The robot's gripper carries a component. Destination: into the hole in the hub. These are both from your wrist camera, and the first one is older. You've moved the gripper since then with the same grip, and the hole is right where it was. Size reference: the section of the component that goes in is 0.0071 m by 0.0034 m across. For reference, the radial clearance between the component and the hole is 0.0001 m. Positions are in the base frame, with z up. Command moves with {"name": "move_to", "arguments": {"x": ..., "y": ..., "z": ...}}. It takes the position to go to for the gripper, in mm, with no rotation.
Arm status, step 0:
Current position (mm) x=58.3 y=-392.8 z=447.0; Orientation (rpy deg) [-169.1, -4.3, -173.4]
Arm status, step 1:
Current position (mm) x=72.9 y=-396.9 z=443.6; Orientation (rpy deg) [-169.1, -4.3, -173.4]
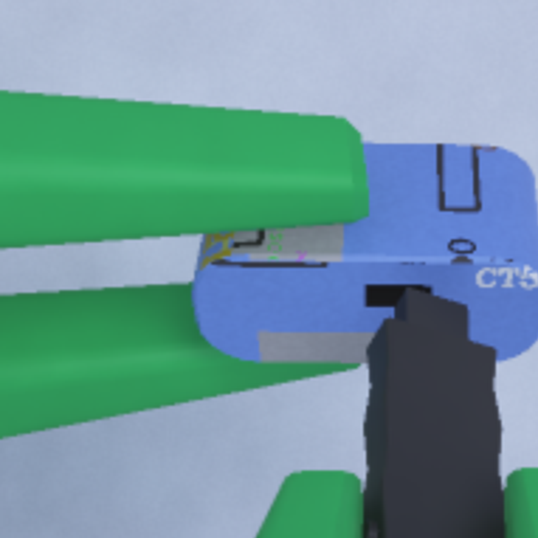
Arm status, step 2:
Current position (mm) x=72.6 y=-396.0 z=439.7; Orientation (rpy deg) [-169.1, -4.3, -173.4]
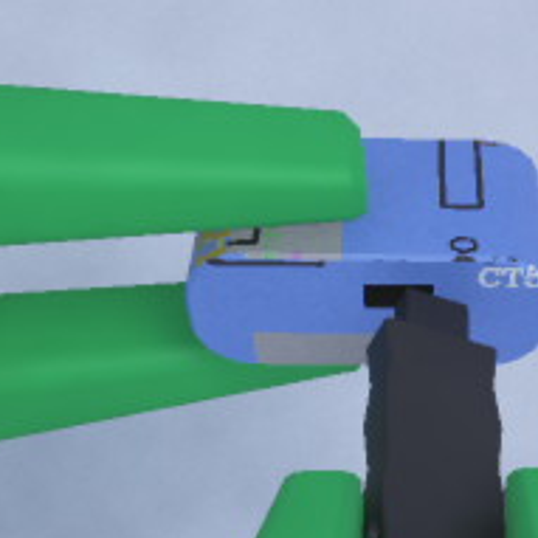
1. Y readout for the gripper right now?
-396.0 mm

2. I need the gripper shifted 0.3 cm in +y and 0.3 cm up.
{"name": "move_to", "arguments": {"x": 72.6, "y": -393.0, "z": 442.7}}
